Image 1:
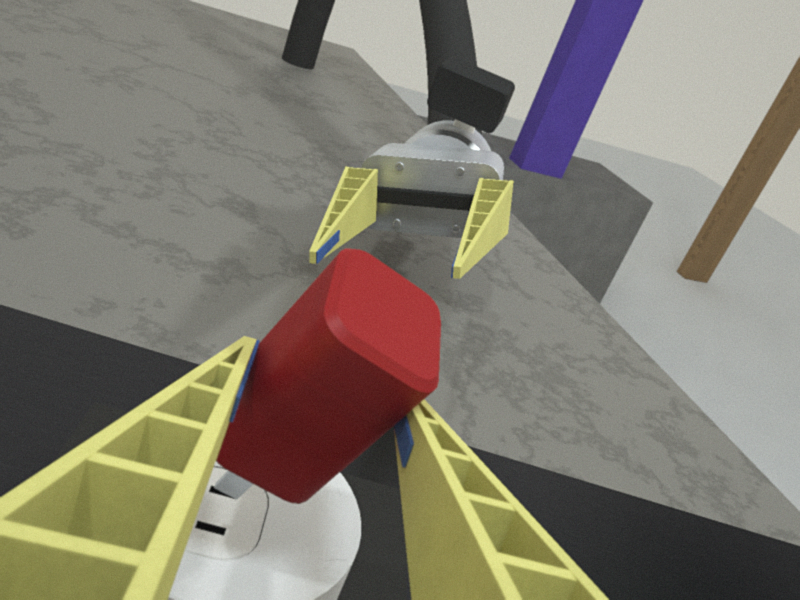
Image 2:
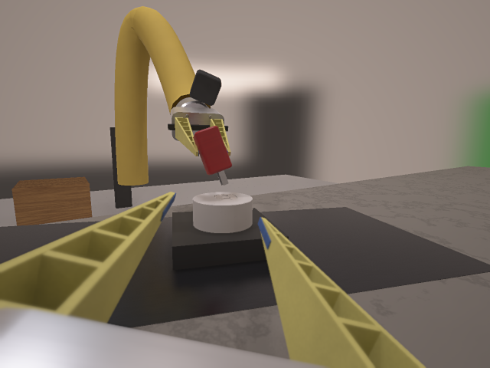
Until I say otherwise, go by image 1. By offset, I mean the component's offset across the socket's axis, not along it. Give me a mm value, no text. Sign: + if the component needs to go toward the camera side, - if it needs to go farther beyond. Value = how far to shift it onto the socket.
-0.7

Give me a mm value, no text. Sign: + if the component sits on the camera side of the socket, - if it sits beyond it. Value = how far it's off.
0.7

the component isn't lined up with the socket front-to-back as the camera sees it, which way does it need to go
back, away from the camera

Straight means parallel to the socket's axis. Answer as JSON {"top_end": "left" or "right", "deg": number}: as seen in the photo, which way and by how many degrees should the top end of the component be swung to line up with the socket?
{"top_end": "left", "deg": 19}

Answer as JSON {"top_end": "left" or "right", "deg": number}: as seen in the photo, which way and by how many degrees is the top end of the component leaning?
{"top_end": "right", "deg": 19}

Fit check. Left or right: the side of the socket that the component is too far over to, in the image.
Right

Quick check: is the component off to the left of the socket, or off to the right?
It's off to the right.

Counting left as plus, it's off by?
-0.9 mm

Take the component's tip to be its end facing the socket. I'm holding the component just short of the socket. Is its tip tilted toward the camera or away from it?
Away from the camera.

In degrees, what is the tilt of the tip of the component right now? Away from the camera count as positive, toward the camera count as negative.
+10°

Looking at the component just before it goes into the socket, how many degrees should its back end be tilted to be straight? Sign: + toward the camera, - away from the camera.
-10°

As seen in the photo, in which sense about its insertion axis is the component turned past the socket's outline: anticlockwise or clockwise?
anticlockwise

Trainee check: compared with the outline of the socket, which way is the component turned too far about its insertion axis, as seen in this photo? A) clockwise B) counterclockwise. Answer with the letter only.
B

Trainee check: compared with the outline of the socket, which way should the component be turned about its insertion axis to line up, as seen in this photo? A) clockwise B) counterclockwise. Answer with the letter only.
A
